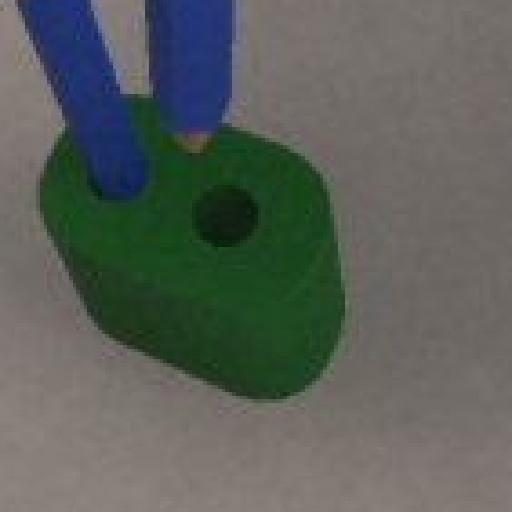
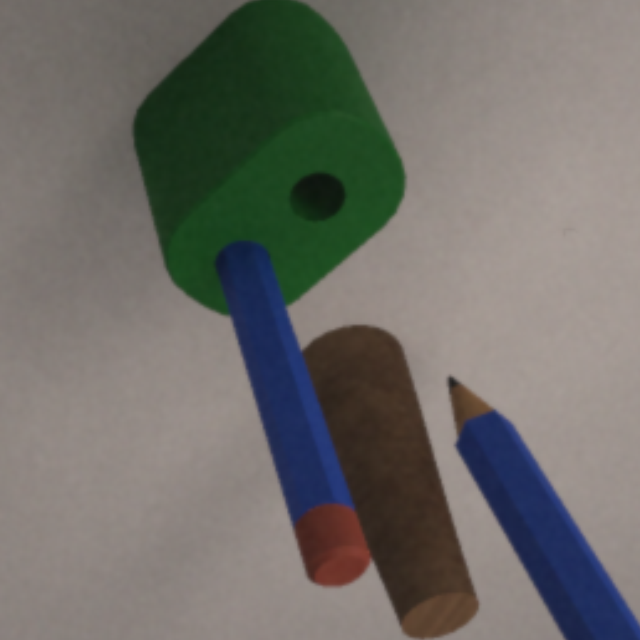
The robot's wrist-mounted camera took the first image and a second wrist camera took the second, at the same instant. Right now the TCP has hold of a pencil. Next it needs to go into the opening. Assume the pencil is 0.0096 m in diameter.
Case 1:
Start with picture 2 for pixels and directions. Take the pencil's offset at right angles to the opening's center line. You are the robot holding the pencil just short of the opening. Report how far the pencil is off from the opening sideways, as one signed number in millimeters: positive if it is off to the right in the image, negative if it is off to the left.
+8.7 mm
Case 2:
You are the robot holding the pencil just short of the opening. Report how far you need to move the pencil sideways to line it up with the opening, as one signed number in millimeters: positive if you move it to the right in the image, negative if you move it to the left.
-8.7 mm
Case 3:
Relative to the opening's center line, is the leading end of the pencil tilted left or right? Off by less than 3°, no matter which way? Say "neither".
left
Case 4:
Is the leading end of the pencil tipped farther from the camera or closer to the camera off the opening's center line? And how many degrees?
farther, 5°
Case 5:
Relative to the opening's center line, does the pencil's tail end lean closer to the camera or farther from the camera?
closer
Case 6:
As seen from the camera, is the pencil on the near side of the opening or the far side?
far
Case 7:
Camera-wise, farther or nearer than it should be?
Farther
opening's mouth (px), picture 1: [225, 215]
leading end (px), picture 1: [192, 153]
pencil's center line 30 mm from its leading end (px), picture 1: [190, 32]
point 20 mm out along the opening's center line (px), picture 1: [209, 157]
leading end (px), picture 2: [449, 378]
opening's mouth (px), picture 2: [317, 197]
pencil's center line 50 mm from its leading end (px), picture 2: [588, 609]
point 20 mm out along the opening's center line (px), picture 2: [346, 270]
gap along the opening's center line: 44.1 mm
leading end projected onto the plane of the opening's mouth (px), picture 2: [375, 209]
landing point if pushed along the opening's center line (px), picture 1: [231, 287]
